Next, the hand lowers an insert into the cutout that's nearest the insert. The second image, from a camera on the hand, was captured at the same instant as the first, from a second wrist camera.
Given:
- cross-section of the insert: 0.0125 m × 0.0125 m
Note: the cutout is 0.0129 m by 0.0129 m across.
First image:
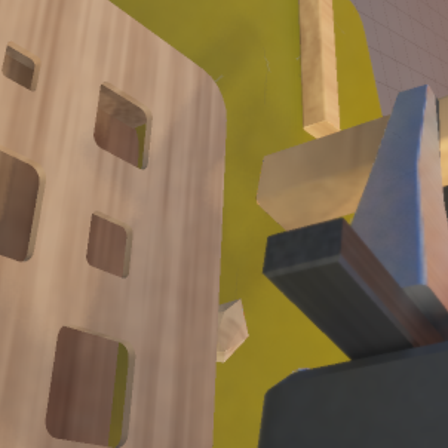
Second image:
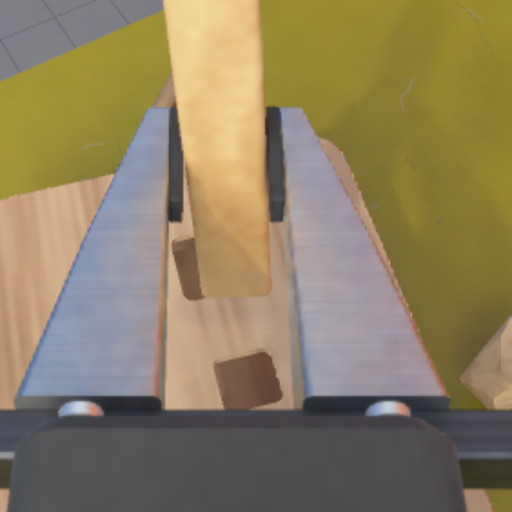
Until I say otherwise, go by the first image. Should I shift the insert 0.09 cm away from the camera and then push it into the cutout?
No. Turn the insert 13 degrees counterclockwise, as seen from its tail end. Then make that move, and guide it straight in.
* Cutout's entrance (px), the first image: (110, 244)
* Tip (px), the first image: (276, 194)
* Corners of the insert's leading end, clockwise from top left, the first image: (263, 153), (296, 186), (289, 235), (253, 202)
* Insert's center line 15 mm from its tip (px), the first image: (339, 174)
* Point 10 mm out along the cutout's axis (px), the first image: (145, 233)
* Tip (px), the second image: (235, 268)
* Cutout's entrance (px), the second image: (247, 379)
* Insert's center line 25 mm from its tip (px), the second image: (228, 185)
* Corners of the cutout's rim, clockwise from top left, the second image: (211, 360), (268, 346), (285, 400), (225, 415)
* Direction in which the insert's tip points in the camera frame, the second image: [0.07, 0.68, 0.73]
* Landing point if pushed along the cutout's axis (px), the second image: (245, 383)
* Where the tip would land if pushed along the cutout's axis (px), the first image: (108, 246)
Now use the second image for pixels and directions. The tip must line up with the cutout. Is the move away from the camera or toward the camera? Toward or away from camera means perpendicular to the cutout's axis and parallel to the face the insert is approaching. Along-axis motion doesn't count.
Away
